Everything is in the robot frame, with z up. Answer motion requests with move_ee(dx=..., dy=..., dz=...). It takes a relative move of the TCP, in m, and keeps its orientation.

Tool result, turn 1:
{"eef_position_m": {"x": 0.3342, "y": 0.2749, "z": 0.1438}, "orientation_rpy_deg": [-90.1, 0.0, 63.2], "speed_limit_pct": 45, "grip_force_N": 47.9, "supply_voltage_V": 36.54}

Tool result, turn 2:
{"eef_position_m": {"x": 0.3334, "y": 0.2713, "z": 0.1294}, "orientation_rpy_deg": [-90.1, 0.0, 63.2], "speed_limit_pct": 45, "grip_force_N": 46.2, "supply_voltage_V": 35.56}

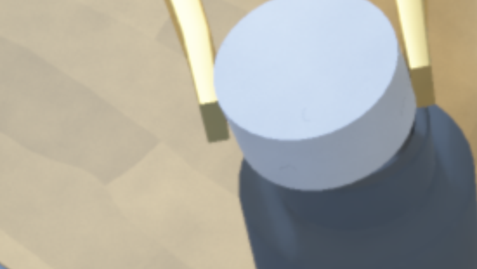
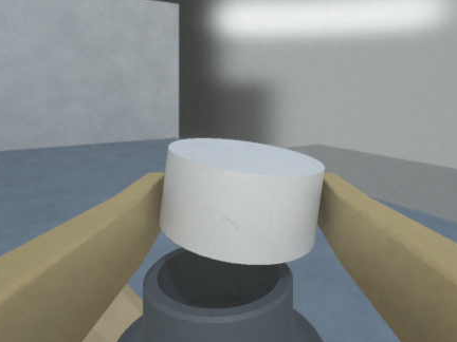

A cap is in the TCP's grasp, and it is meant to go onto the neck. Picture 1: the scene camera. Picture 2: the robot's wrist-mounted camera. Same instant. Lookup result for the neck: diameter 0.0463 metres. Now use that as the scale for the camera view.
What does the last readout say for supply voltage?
35.56 V
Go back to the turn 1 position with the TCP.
move_ee(dx=0.0008, dy=0.0036, dz=0.0144)
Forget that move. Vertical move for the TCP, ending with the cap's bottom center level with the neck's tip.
move_ee(dx=0.0000, dy=0.0000, dz=-0.0127)
